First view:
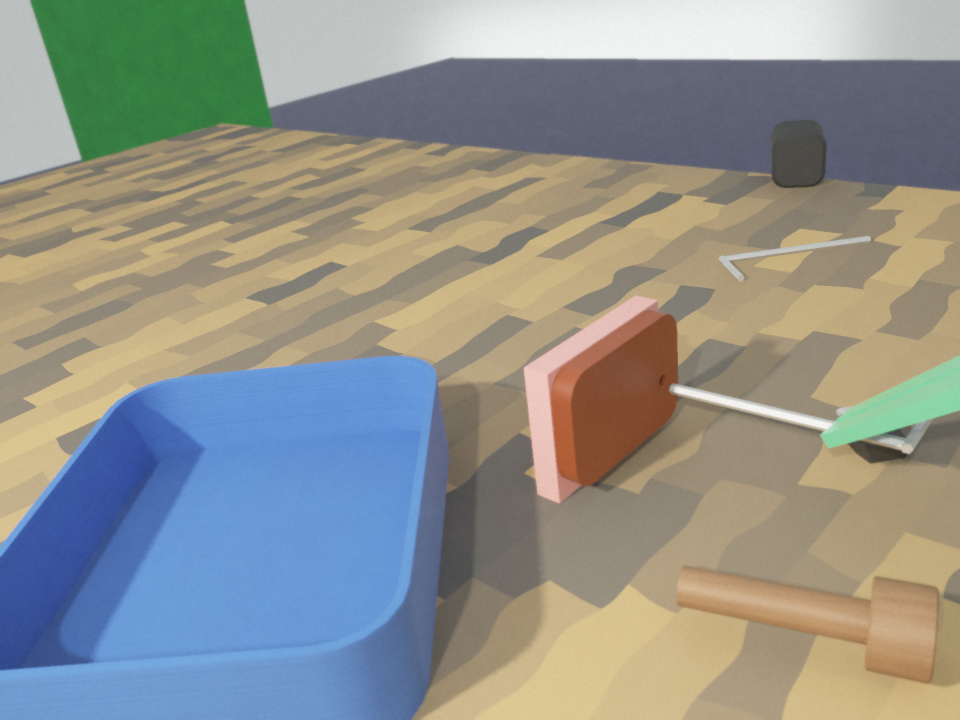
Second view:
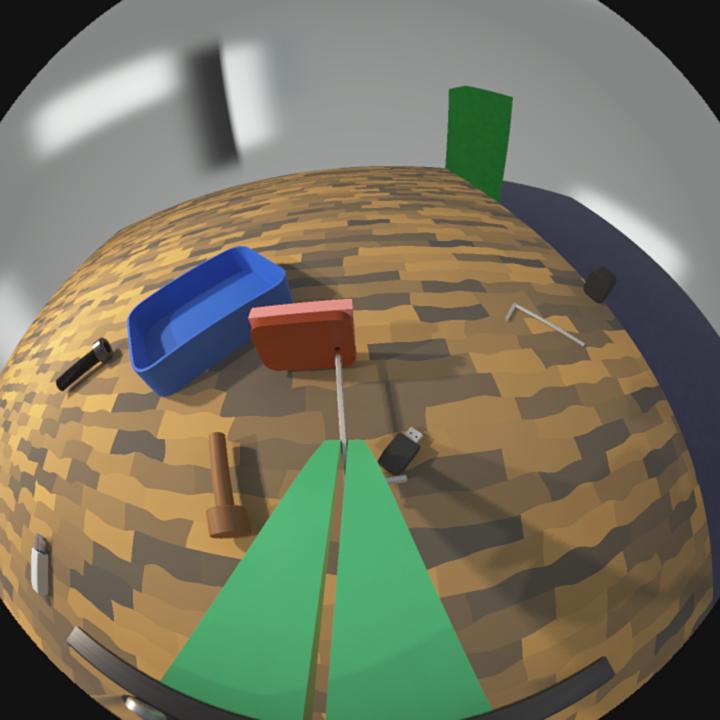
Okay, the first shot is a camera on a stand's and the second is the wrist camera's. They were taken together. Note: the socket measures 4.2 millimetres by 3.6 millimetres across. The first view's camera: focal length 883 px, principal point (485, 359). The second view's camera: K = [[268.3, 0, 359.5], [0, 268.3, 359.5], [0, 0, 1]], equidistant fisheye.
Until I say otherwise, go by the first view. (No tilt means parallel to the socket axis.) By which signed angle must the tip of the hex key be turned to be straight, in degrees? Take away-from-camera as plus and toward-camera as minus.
+3°
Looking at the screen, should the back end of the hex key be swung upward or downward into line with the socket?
downward
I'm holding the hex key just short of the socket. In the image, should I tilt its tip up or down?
Up
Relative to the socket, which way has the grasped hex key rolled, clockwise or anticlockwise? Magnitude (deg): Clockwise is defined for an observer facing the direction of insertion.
Unclear from this view: probably between 24 deg clockwise and 16 deg anticlockwise. A closer look or another angle would help.
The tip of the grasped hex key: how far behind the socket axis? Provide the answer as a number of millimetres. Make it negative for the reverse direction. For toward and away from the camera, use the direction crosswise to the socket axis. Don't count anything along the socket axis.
+1.4
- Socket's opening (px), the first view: (662, 380)
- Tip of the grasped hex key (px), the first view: (671, 388)
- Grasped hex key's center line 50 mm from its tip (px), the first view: (828, 426)
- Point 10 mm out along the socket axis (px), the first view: (690, 387)
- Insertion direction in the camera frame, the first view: [-0.74, -0.22, 0.64]
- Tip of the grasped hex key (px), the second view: (338, 356)
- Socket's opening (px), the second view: (337, 349)
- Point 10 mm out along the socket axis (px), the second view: (337, 363)
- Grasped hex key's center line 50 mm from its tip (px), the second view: (343, 439)
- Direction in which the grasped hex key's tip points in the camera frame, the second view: [-0.10, -0.77, 0.63]
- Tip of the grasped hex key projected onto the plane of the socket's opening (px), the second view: (338, 351)
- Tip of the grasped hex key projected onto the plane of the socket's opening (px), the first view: (663, 386)
